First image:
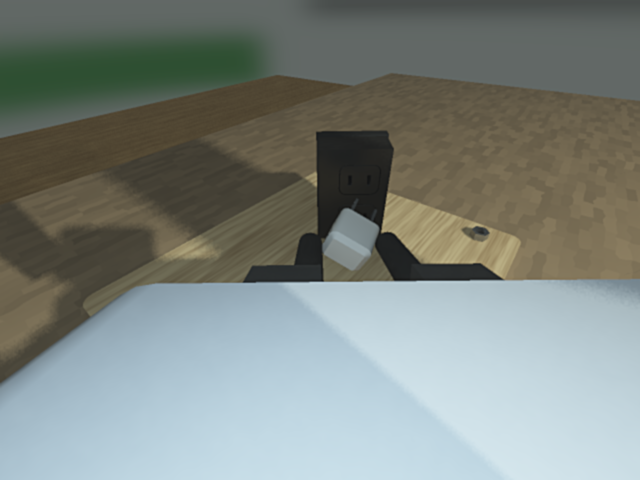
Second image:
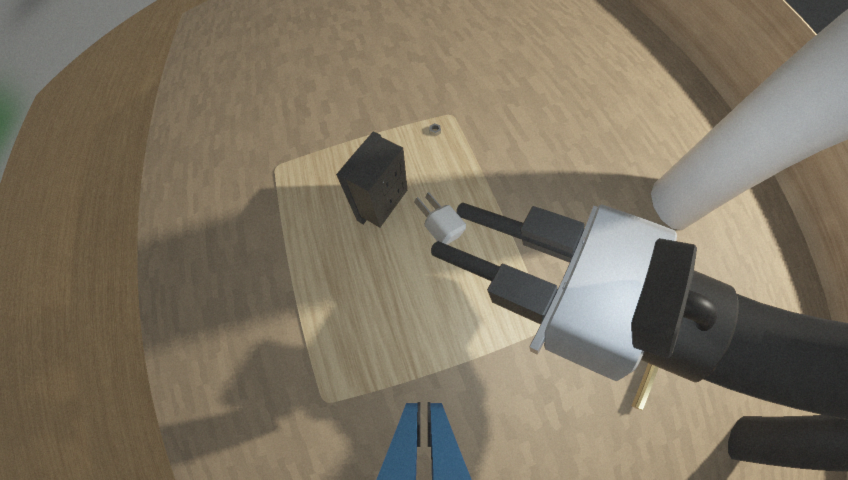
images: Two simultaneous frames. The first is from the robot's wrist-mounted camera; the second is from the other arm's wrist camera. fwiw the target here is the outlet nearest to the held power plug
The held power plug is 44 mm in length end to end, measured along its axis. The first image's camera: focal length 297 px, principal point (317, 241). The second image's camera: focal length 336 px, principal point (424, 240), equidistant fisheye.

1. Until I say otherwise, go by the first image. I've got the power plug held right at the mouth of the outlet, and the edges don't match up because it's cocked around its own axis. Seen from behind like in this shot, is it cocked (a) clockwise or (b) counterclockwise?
a
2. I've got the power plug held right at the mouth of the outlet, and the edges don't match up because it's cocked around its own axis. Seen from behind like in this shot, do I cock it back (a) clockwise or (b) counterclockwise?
b
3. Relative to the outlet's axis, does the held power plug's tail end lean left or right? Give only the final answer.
left
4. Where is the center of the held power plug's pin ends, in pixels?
(364, 207)
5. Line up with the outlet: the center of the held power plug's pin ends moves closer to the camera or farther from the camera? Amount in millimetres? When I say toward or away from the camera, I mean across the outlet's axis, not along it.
2.9 mm closer
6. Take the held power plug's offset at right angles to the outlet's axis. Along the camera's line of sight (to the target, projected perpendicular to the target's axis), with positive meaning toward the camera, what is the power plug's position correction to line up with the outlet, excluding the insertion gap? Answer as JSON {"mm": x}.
{"mm": 2.9}
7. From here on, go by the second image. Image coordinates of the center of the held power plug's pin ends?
(421, 196)
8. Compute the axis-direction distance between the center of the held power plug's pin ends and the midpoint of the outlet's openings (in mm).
29.2
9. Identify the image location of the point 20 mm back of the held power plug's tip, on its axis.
(436, 214)
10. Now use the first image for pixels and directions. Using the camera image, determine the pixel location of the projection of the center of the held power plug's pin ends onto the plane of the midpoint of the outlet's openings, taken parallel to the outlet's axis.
(359, 184)
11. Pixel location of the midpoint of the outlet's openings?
(359, 180)
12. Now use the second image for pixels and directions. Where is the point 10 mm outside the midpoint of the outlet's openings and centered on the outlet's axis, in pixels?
(401, 184)
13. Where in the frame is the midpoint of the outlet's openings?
(391, 179)
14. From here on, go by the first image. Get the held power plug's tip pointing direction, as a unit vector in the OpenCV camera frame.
[0.35, -0.62, 0.71]
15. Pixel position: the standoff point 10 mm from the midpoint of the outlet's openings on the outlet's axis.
(361, 187)
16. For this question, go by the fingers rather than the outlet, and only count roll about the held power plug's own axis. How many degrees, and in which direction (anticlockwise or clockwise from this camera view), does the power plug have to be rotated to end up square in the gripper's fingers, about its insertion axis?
23.6°, anticlockwise
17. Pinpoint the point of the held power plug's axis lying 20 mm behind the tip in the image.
(356, 226)
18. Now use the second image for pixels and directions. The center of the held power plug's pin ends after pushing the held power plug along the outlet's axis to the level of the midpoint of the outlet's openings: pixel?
(392, 181)
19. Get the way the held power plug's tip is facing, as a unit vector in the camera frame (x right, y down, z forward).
[-0.61, -0.75, 0.25]
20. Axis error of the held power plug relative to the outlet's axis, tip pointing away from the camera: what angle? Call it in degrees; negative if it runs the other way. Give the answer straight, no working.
+6.8
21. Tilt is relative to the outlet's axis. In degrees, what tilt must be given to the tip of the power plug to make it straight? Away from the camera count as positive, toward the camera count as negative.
-6.8°
